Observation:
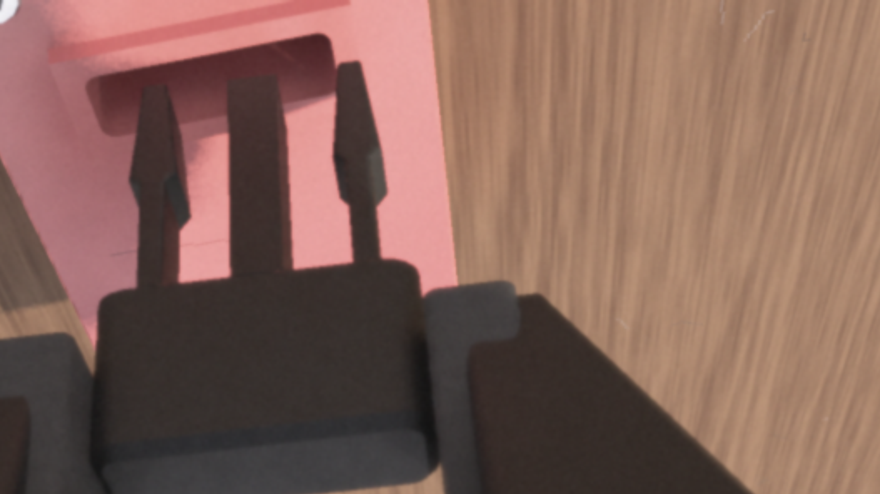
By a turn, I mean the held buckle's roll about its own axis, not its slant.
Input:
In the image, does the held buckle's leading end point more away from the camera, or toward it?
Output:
away
